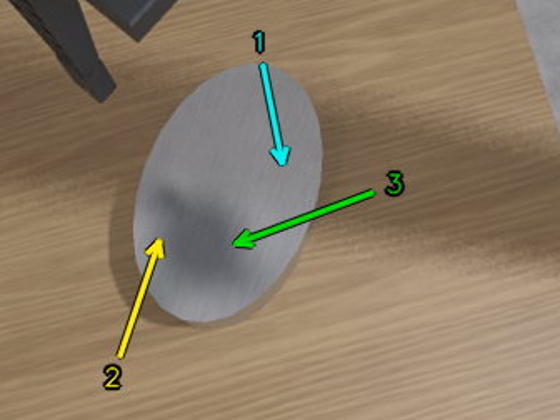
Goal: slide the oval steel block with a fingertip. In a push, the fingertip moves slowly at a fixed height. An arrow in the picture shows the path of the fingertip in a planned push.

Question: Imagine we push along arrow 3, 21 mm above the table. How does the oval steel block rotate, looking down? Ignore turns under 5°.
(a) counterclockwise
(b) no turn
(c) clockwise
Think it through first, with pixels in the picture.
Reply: The push goes from (371, 193) to (236, 243).
In the picture, it goes mostly left.
The center of mass is at (232, 201).
The push's line passes below the center of mass.
Pushing left, below the center of mass, turns it clockwise.
Answer: c
